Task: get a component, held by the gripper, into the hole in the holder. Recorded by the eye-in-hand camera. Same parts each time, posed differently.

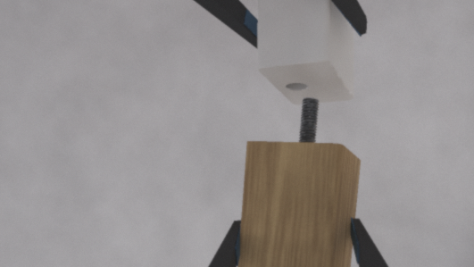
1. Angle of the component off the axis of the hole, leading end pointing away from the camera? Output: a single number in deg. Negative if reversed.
-3

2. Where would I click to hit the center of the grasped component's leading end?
[310, 99]

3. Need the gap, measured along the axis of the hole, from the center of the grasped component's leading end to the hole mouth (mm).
4.8 mm

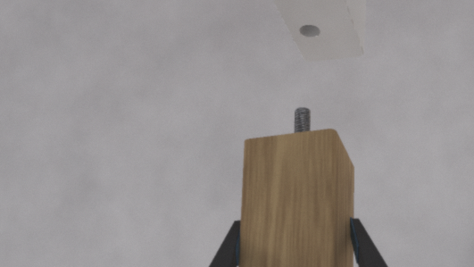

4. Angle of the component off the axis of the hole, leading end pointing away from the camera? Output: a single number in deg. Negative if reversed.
4

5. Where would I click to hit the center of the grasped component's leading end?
[302, 110]

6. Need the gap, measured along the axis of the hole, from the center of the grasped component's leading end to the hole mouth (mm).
25.8 mm

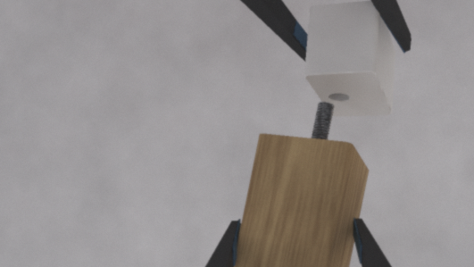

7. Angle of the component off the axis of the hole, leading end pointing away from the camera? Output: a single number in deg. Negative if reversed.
0

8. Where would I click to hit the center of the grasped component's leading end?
[326, 104]

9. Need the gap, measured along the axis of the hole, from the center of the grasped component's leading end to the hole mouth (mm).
4.3 mm

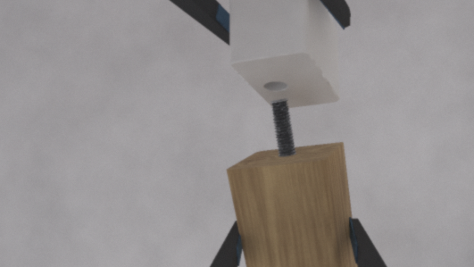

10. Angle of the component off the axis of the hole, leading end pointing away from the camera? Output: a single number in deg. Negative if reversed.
-25

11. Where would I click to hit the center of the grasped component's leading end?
[278, 100]

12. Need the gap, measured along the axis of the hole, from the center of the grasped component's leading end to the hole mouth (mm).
3.1 mm

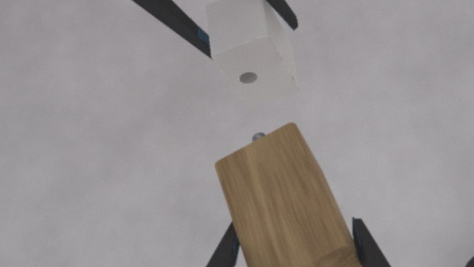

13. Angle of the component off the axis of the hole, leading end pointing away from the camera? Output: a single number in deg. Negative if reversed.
16

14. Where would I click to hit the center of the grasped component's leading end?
[258, 137]

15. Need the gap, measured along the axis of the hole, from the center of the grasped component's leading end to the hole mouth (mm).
29.0 mm

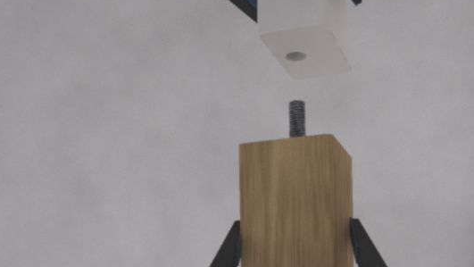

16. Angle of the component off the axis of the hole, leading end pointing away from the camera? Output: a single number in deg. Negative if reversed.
0

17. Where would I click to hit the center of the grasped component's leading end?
[297, 102]

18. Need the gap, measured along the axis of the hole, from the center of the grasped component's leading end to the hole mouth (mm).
16.9 mm

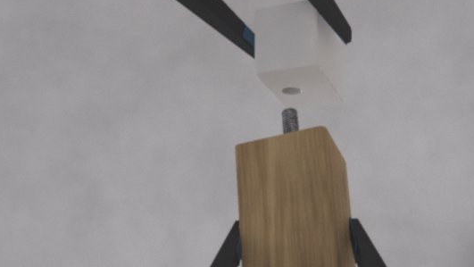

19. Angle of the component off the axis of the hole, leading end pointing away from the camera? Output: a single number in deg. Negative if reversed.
11

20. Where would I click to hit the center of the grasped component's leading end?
[289, 111]

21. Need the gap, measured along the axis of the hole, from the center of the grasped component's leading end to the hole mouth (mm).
12.1 mm

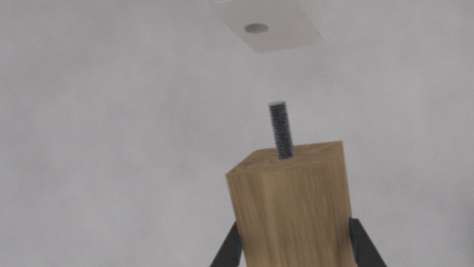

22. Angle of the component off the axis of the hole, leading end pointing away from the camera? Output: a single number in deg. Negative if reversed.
-24

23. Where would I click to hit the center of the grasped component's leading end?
[276, 102]

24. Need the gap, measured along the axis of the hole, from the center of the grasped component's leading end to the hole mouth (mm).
19.5 mm
